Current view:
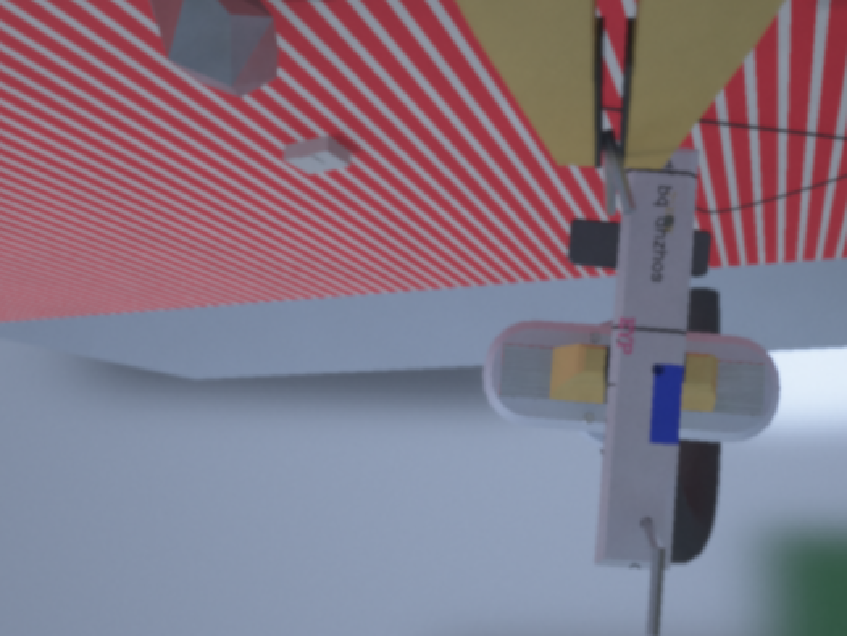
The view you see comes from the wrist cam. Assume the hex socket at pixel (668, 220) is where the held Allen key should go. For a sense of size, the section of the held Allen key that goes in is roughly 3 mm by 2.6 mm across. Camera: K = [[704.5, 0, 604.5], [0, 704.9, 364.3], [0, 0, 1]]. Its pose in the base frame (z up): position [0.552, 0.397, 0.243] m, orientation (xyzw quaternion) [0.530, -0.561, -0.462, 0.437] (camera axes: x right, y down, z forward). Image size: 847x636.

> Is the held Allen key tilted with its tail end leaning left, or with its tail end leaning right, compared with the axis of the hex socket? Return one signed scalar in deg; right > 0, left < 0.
-1
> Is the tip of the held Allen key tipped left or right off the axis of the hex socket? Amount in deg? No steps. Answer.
1° right
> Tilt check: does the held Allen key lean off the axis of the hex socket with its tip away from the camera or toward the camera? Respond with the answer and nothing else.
Toward
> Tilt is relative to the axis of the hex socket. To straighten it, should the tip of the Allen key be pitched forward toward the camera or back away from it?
The tip should be pitched back away from the camera.
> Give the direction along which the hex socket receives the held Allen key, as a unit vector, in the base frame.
[-0.99, 0.05, -0.12]
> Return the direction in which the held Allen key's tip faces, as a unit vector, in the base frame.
[-1.00, 0.04, -0.08]
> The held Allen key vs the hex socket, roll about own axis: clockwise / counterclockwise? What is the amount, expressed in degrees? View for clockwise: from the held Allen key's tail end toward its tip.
Unclear from this view: probably between 8° clockwise and 26° counterclockwise. I'd look again from closer, or from another side.
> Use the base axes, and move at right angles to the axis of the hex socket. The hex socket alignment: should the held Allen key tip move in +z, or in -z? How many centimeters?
0.22 cm +z
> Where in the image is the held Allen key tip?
[611, 210]
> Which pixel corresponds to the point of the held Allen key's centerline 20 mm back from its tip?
[610, 183]
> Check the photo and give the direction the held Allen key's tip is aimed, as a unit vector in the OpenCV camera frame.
[0.02, 0.11, 0.99]
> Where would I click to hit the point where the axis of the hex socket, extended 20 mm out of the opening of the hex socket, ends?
[676, 197]
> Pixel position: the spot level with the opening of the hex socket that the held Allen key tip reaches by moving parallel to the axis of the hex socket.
[610, 212]
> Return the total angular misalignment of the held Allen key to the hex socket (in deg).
2
